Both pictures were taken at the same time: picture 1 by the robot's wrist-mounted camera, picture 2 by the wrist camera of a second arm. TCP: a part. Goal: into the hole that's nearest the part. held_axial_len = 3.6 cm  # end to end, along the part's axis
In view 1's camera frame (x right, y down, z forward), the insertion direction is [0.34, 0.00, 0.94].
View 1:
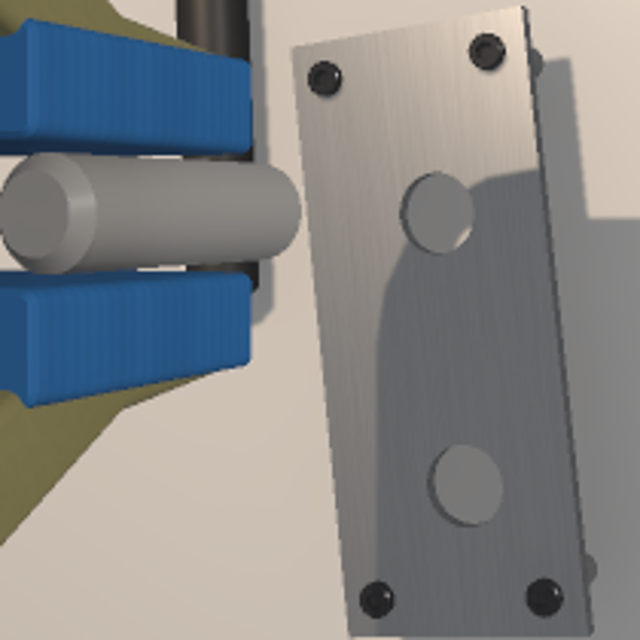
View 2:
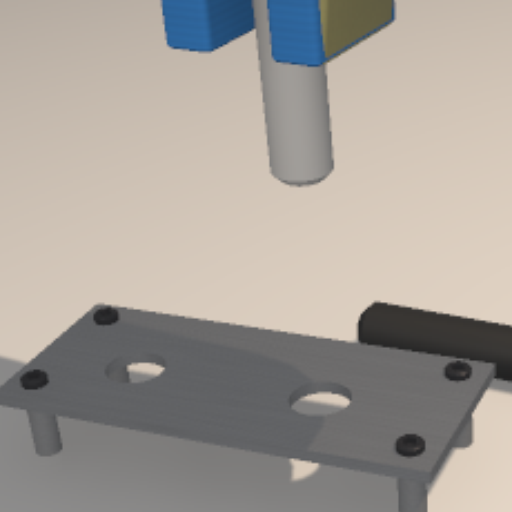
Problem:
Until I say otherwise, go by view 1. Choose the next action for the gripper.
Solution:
It's lined up and straight, so slide it straight in.
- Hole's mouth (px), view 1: (436, 213)
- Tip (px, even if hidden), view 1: (267, 211)
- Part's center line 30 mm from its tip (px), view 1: (79, 213)
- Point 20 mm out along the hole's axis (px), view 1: (368, 213)
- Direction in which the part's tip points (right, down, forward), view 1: [0.34, -0.01, 0.94]
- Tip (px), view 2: (303, 177)
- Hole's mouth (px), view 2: (320, 398)
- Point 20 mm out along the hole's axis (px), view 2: (311, 300)
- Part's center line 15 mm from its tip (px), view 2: (294, 89)
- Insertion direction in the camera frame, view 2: [0.03, 0.86, 0.52]
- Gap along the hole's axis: 43 mm
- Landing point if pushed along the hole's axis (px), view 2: (321, 397)
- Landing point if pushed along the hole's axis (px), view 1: (434, 212)
